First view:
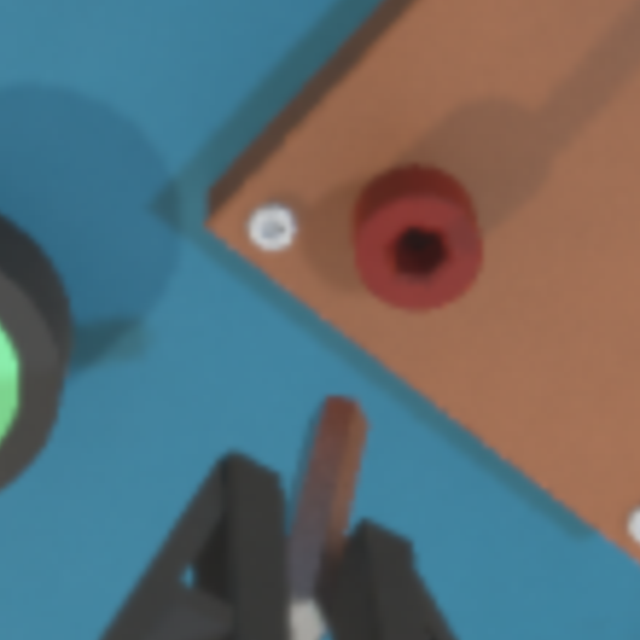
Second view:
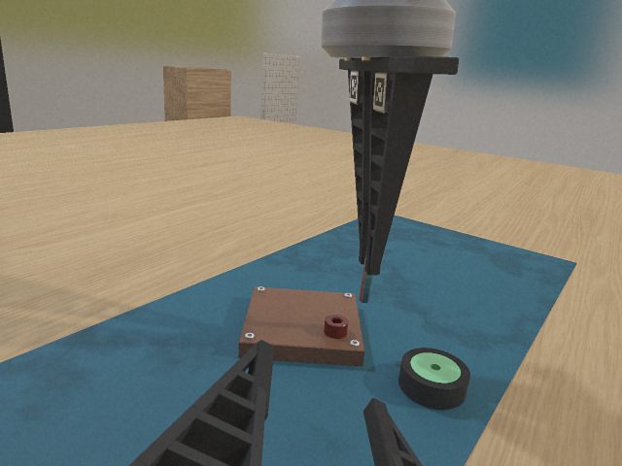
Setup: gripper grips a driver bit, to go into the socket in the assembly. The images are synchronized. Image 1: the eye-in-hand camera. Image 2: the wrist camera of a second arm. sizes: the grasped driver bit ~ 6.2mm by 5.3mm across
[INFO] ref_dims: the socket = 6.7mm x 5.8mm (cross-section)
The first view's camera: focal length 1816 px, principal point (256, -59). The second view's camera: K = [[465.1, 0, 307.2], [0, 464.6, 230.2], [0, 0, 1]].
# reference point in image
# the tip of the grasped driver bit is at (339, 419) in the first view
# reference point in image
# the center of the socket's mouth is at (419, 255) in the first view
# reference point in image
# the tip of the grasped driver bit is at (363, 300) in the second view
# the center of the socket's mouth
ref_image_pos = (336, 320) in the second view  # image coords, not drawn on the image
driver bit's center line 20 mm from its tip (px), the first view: (317, 510)
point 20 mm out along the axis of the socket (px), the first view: (434, 347)
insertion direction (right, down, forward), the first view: [0.01, -0.29, 0.96]
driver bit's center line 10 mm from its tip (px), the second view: (365, 287)
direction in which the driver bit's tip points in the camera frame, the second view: [-0.06, 0.86, 0.50]
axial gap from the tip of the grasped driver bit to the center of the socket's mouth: 13.9 mm
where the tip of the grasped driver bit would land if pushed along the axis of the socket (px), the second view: (361, 321)
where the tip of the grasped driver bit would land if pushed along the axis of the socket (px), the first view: (335, 351)

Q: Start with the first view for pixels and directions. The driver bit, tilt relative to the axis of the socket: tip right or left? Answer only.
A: right

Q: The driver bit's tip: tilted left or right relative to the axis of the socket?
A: right

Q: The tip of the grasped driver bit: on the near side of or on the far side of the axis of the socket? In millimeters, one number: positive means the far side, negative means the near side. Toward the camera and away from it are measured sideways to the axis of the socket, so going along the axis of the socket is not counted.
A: 10.8

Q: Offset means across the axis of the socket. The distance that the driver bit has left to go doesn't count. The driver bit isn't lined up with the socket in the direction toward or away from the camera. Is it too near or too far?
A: Too far

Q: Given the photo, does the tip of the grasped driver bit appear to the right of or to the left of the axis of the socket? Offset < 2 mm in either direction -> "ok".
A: left

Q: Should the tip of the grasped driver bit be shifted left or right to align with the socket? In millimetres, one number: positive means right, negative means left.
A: 10.4

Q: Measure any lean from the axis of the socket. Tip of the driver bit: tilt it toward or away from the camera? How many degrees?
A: Toward, 8°

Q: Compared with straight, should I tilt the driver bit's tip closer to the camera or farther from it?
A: Closer to the camera.

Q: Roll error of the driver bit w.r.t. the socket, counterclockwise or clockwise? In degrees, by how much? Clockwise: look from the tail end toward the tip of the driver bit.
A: counterclockwise, 7°

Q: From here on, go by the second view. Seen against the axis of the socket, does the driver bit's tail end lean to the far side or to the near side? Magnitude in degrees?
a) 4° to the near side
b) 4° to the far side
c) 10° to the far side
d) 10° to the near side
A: d

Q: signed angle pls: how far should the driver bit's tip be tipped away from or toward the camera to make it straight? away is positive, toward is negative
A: -10°

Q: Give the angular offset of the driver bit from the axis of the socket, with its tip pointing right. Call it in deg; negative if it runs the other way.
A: -1
